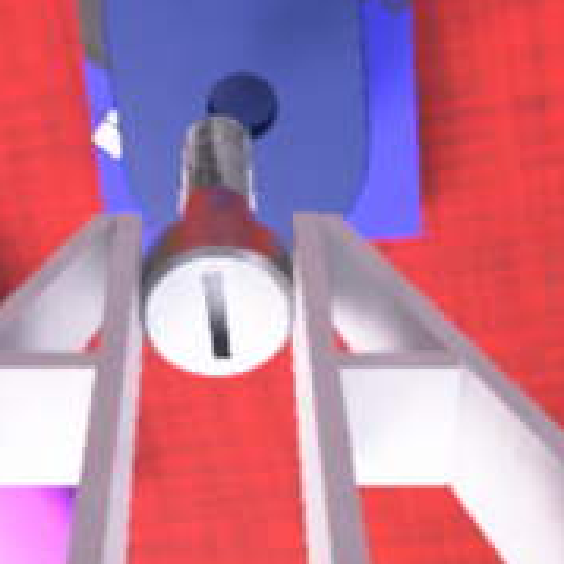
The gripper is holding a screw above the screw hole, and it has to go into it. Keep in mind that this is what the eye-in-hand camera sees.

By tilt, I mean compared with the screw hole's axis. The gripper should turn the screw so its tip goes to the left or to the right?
So the tip goes to the right.
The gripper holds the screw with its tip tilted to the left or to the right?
The tip is tilted to the left.
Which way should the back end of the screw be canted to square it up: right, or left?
It should be canted left.
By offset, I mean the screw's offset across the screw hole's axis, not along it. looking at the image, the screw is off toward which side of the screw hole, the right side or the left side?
the left side
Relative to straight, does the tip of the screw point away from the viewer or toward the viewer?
toward
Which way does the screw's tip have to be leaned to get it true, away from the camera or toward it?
Away
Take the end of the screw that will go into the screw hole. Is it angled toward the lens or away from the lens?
Toward the lens
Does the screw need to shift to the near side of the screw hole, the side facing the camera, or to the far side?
near
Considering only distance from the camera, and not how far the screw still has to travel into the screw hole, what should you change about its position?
Move it closer to the camera
